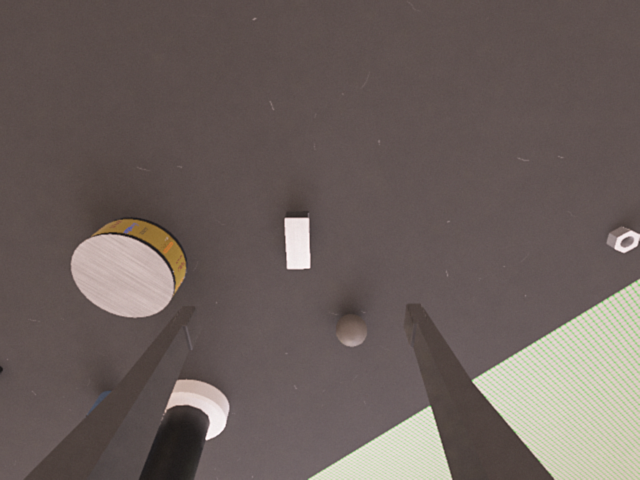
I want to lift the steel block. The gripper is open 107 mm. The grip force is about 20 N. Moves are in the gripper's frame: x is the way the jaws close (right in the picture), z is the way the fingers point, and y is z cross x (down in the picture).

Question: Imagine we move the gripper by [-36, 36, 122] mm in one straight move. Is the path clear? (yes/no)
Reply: yes

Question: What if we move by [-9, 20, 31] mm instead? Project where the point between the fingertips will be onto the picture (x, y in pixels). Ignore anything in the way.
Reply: [291, 309]

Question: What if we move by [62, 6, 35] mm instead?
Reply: [404, 285]

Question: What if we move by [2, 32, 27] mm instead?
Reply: [307, 328]

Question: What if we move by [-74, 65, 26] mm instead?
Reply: [197, 367]

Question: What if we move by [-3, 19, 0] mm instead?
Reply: [298, 344]

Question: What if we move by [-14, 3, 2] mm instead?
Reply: [276, 318]

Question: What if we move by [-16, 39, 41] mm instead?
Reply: [282, 322]
